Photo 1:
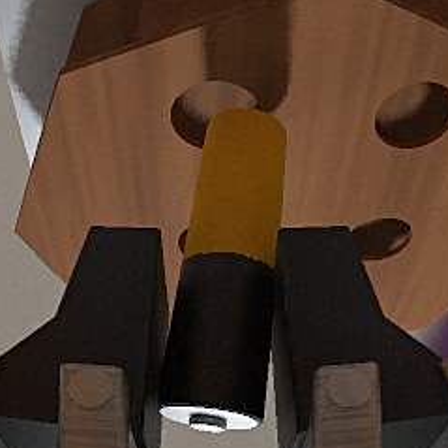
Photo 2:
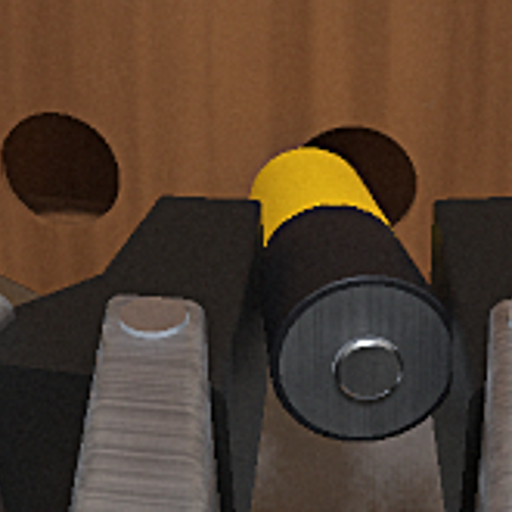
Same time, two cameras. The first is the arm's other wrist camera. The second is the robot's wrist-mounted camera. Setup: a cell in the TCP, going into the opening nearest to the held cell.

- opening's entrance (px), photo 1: (215, 117)
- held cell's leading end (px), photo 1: (246, 133)
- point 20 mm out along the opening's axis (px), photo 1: (215, 199)
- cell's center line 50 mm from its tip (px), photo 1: (208, 418)
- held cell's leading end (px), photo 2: (307, 202)
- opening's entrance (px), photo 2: (351, 187)
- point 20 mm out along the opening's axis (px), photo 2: (353, 251)
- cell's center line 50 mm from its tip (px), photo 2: (367, 364)
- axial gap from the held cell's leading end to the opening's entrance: 4.8 mm
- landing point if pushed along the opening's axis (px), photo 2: (308, 189)
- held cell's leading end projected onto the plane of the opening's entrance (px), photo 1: (245, 116)
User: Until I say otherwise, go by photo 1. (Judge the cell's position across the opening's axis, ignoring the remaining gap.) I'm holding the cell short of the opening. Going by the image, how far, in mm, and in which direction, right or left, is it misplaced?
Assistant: 5.5 mm, right
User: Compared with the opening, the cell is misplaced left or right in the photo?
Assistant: Right
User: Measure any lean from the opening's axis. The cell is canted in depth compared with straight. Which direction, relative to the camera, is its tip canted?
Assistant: Toward the camera
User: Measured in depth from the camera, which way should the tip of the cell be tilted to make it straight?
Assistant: Away from the camera
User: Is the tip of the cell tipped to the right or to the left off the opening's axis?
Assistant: right
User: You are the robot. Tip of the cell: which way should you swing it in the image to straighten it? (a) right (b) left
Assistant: b
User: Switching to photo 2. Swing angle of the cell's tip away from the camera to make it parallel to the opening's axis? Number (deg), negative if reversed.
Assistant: -8
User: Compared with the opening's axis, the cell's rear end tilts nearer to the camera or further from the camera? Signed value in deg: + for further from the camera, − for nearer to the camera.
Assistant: -8
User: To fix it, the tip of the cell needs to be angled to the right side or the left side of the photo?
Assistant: It needs to be angled to the right side.
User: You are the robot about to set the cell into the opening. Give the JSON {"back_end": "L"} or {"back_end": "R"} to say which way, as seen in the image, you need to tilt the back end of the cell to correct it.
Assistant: {"back_end": "L"}
